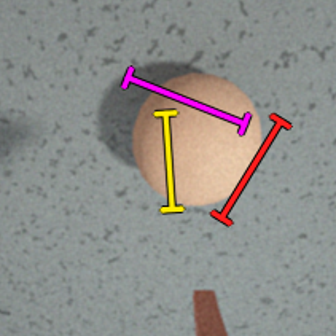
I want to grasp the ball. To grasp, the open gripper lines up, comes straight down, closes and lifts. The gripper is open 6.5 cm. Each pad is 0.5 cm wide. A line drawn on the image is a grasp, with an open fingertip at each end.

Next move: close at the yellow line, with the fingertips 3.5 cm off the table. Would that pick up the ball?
No.
